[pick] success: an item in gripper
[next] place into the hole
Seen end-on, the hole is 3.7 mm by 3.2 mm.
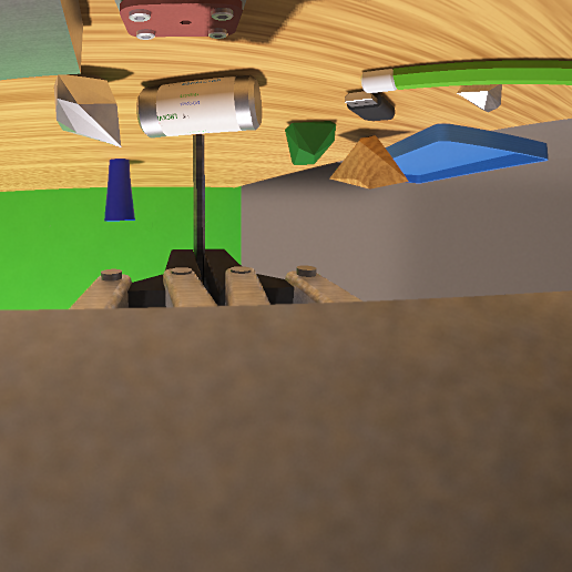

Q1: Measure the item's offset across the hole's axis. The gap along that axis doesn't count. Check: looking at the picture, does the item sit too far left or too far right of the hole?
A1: Too far right
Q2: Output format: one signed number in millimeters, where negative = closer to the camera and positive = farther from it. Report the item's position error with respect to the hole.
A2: 1.5
